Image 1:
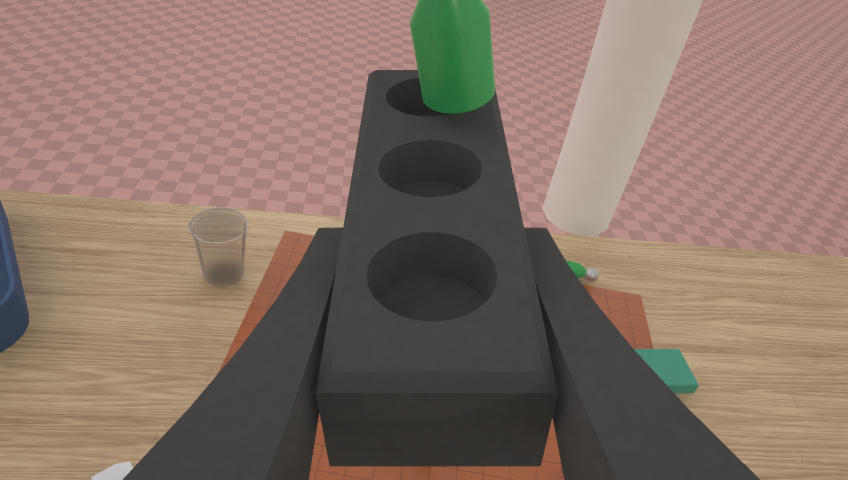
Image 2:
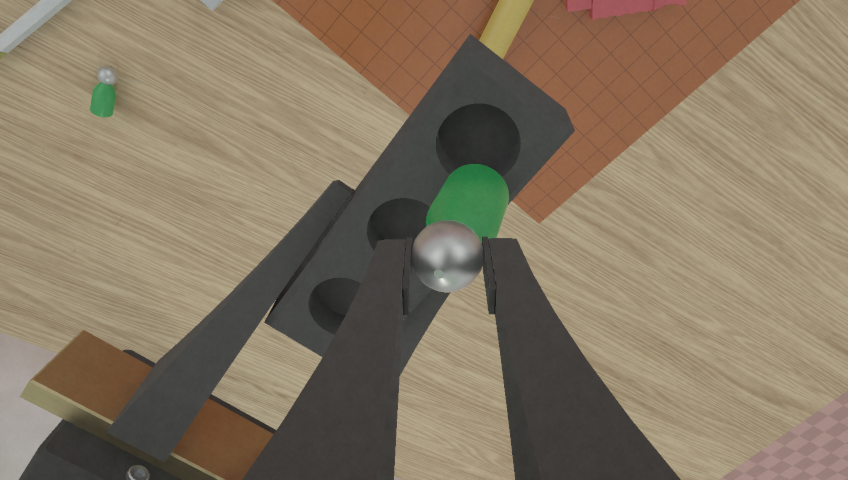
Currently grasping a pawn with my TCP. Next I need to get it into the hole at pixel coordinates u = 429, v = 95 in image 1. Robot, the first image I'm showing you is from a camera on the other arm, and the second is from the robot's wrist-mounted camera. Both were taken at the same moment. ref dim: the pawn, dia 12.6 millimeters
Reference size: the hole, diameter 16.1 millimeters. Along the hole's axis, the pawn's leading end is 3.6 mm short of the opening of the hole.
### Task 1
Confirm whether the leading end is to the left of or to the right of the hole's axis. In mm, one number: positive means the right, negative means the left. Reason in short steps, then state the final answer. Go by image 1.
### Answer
Leading end at [458, 94], hole at [429, 95]
Gap along the axis ≈ 3.6 mm
Pushed straight in, it lands at [458, 113]
Its miss has a component of 29.4 px to the right
Scale that way ≈ 5.51 px/mm
Offset = 29.4 / 5.51 = 5.3 mm
Answer: 5.3
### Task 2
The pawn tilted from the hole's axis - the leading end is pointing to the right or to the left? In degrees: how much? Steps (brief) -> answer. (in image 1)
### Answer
Leading end at [458, 94]
10 mm back along its center line: [452, 41]
If it were straight, that would be at [461, 38]
The difference has a component of 8.9 px to the left
At about 6.17 px/mm, that's 8.9 / 6.17 = 1.4 mm
Its rear end leans asin(1.4 / 10) = 8° that way, so its leading end points to the right
Answer: 8° right
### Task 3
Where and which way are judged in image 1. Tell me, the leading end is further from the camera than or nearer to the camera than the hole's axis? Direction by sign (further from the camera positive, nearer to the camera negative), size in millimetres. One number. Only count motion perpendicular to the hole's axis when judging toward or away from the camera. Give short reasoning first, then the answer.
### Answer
Image 1: leading end at [458, 94], hole at [429, 95]
Image 2: leading end at [476, 194], hole at [477, 145]
Let g be the gap along the axis, d the offset away from image 1's camera, and s the offset to the right in image 1
s ≈ 5.3 mm
In image 1 it looks 0.2 mm out along the axis: 0.9 g + 0.44 d - 0.01 s = 0.2
In image 2 it looks 9.3 mm out along the axis: 0.33 g - 0.72 d + 0.6 s = 9.3
Solving: g = 3.6 mm, d = -6.8 mm
Answer: -6.8
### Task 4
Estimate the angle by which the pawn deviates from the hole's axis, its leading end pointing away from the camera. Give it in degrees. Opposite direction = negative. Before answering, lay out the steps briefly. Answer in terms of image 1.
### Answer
Leading end at [458, 94]
10 mm back along its center line: [452, 41]
If it were straight, that would be at [461, 38]
The difference has a component of 2.4 px nearer to the camera
At about 2.35 px/mm, that's 2.4 / 2.35 = 1.0 mm
Its rear end leans asin(1.0 / 10) = 6° that way, so its leading end points further from the camera
Answer: 6
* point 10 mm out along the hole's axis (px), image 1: [429, 43]
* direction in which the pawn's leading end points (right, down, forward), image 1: [0.15, 0.70, 0.70]
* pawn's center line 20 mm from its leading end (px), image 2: [454, 241]
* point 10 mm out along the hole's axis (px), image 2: [477, 164]
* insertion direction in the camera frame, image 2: [0.08, -0.48, 0.88]
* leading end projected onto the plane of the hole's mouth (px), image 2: [476, 186]
